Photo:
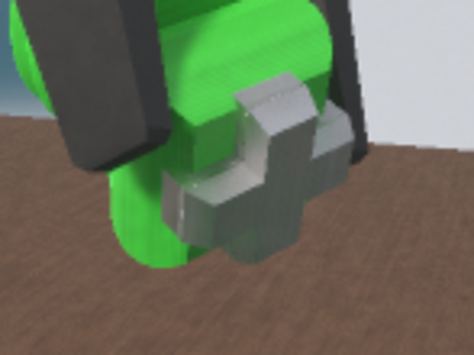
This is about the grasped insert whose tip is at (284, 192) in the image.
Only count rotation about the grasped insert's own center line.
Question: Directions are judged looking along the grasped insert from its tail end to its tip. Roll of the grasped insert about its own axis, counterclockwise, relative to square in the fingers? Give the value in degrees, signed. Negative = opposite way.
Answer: -30
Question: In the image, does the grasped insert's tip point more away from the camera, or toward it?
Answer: Toward
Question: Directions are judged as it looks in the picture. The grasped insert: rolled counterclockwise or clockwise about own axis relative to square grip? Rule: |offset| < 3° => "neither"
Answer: Counterclockwise
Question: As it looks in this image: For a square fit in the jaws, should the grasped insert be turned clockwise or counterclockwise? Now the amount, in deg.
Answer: 30° clockwise
